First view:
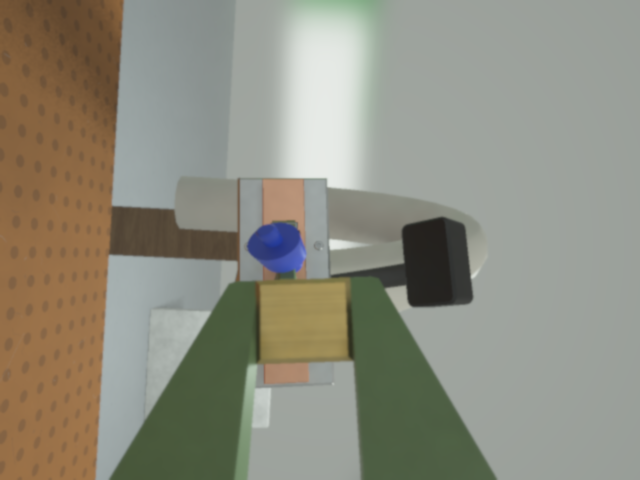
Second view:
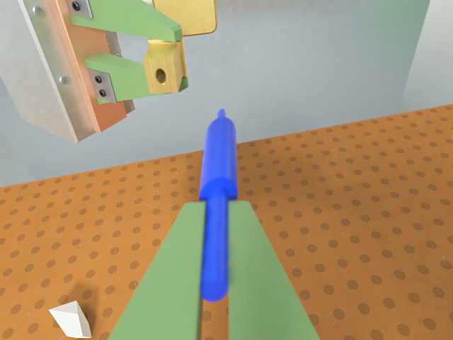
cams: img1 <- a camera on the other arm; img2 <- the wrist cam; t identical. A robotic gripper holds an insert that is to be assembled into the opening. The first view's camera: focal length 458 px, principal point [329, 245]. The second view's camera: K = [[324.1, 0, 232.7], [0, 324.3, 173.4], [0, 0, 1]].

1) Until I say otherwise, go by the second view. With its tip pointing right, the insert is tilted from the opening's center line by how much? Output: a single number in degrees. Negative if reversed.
0
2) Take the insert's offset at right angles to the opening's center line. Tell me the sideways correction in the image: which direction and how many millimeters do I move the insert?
Left, 26.6 mm
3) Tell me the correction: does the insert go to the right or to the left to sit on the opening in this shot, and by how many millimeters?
To the left, 26.6 millimeters
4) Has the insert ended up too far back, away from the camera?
Yes
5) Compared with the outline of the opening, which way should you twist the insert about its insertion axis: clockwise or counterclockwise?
Twist it counterclockwise.
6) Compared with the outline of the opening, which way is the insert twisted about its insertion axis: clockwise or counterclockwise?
It's twisted clockwise.
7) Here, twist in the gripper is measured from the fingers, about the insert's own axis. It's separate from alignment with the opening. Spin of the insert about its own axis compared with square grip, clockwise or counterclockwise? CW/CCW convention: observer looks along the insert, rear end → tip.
clockwise
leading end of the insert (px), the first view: [265, 229]
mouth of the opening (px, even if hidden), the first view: [310, 321]
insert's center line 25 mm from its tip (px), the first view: [276, 246]
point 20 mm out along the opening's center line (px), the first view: [313, 322]
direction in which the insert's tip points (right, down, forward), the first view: [-0.01, -0.17, -0.99]
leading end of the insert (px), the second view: [221, 113]
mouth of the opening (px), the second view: [160, 76]
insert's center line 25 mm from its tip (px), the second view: [220, 149]
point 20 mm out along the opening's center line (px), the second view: [151, 99]
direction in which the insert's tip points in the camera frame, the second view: [-0.01, -0.64, 0.77]
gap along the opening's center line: 0.0106 m
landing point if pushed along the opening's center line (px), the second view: [221, 101]
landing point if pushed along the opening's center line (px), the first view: [258, 220]
